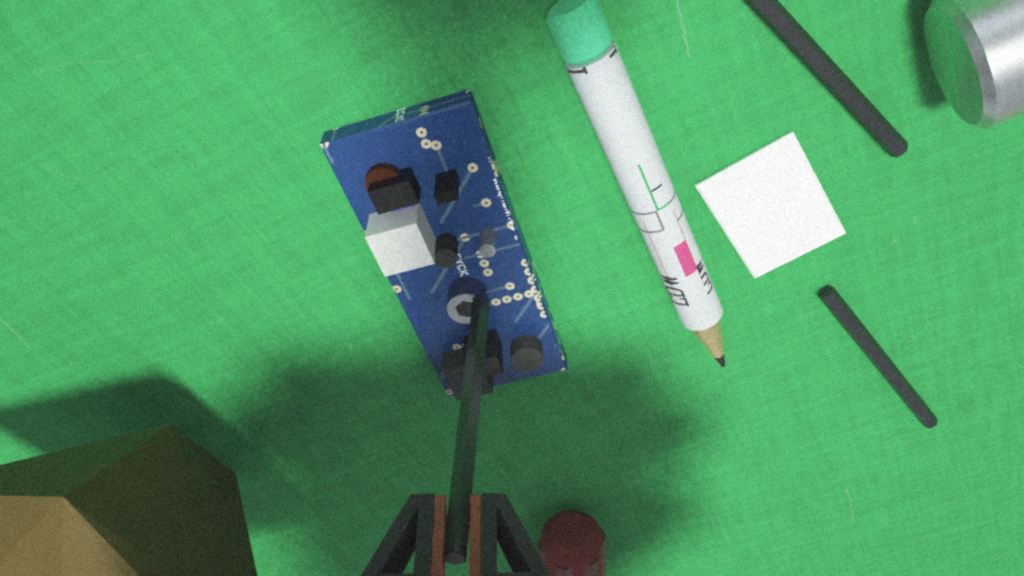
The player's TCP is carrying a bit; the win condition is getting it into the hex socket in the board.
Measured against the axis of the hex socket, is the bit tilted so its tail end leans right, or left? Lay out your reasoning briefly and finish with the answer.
Leading end at x=481, y=300
50 mm back along its center line: x=458, y=516
If it were straight, that would be at x=479, y=512
The difference has a component of 20.8 px left
At about 6.64 px/mm, that's 20.8 / 6.64 = 3.1 mm
Its tail end leans asin(3.1 / 50) = 4° that way, so its leading end points right
Answer: Left
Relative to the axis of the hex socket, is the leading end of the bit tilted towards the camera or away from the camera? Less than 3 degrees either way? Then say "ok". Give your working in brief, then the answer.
Leading end at x=481, y=300
50 mm back along its center line: x=458, y=516
If it were straight, that would be at x=479, y=512
The difference has a component of 4.4 px away from the camera
At about 3.99 px/mm, that's 4.4 / 3.99 = 1.1 mm
Its tail end leans asin(1.1 / 50) = 1° that way, so its leading end points towards the camera
Answer: ok
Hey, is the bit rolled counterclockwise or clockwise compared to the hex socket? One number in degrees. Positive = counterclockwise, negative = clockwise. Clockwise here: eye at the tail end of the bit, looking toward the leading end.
-18
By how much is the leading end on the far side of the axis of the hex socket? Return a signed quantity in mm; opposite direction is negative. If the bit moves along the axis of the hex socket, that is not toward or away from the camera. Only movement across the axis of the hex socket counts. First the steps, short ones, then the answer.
Leading end at x=481, y=300, hex socket at x=466, y=309
Gap along the axis ≈ 0.3 mm
Pushed straight in, it lands at x=481, y=299
Its miss has a component of 9.7 px towards the camera
Scale that way ≈ 3.83 px/mm
Offset = 9.7 / 3.83 = 2.5 mm
Answer: -2.5
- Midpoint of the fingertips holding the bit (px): x=458, y=510
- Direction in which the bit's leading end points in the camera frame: [0.04, -0.64, 0.77]
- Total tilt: 4 degrees
